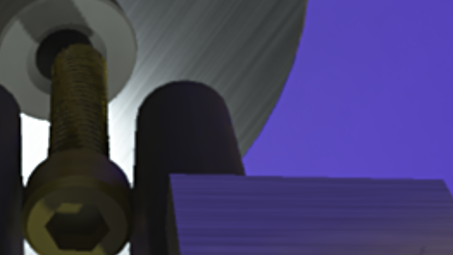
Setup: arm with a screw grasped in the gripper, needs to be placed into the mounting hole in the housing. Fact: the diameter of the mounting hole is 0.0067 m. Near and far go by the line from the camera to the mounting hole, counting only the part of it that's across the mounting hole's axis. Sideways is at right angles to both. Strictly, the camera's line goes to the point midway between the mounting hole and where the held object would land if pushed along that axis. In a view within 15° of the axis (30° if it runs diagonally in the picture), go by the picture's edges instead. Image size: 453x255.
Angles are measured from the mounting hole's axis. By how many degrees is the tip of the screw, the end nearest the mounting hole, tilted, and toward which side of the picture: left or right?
11.7° to the right

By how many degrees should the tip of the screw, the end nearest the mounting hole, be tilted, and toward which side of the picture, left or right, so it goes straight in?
11.7° to the left

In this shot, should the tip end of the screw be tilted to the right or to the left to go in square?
It should be tilted to the left.

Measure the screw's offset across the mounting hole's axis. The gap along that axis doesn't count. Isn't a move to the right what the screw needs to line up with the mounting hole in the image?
No

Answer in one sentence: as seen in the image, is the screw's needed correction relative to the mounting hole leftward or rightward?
Its needed correction is leftward.

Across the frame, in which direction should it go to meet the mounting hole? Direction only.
left

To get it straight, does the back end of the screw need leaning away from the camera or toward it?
Away from the camera
